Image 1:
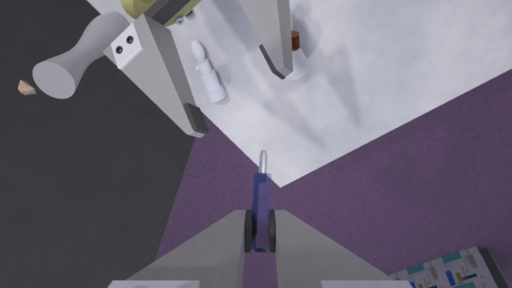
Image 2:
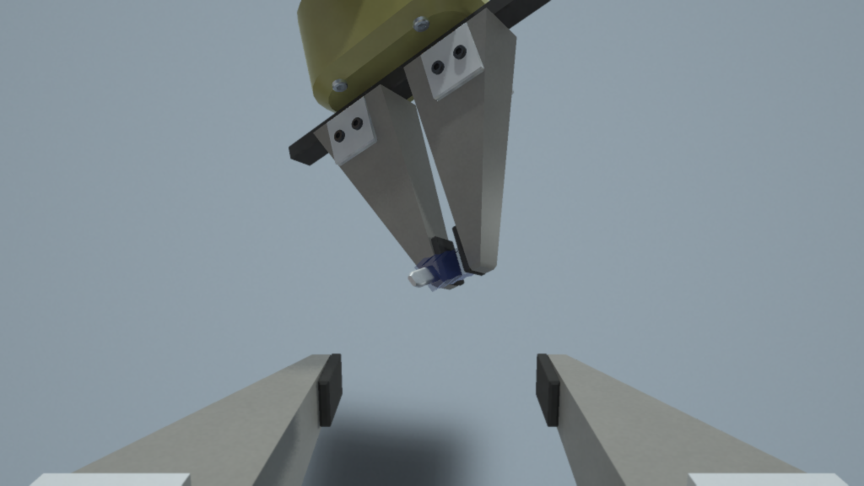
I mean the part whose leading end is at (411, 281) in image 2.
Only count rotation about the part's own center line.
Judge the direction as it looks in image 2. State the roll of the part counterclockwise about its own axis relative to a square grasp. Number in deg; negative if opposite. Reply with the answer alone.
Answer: 14

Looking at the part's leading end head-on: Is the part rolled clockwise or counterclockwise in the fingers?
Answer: counterclockwise

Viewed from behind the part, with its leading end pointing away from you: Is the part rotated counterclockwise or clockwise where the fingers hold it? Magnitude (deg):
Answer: clockwise, 14 degrees

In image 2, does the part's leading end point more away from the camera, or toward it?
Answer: toward
